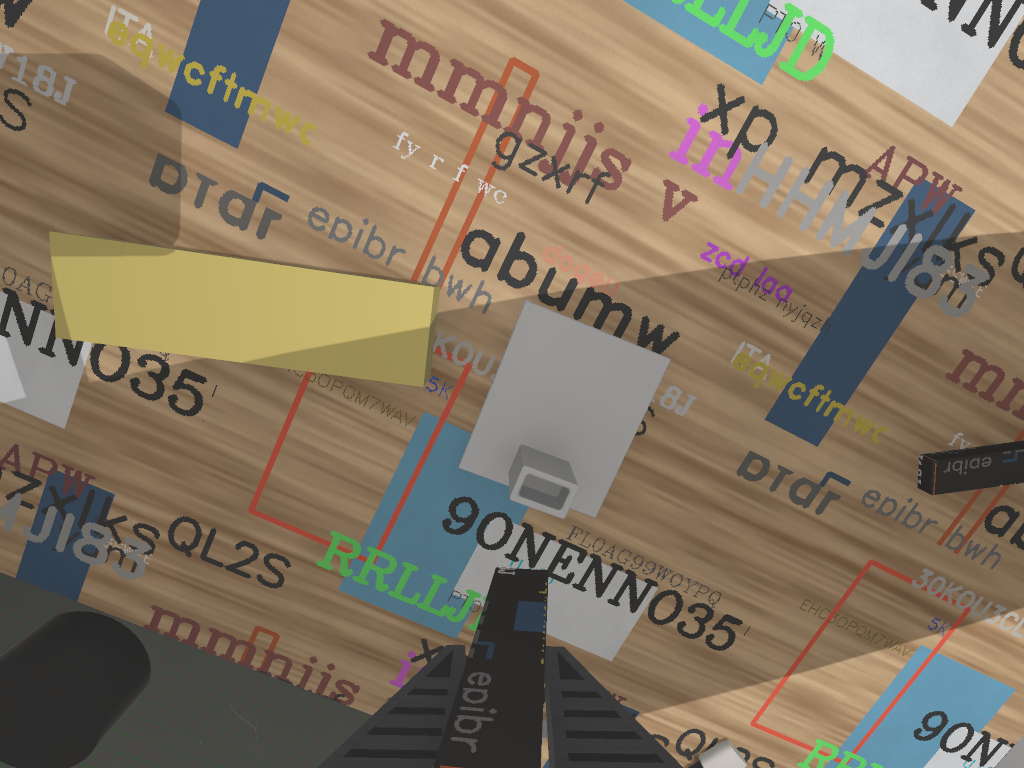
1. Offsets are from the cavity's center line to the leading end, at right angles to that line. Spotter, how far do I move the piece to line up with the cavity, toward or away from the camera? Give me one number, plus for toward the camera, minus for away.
+10 mm
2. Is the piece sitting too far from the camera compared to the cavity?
Yes
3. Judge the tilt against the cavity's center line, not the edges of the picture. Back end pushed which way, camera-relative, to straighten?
Away from the camera.
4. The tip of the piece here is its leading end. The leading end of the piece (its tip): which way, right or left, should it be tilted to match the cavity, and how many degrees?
Left, 5°
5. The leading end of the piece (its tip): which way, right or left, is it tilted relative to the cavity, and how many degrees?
Right, 5°
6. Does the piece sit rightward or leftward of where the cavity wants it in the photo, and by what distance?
Leftward, 12 mm
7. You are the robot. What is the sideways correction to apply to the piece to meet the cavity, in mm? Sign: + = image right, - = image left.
+12 mm
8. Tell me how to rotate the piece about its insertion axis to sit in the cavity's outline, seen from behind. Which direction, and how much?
Clockwise, 21 degrees
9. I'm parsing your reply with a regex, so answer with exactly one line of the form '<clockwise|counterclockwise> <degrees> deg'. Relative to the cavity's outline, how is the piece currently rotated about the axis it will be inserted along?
counterclockwise 21 deg
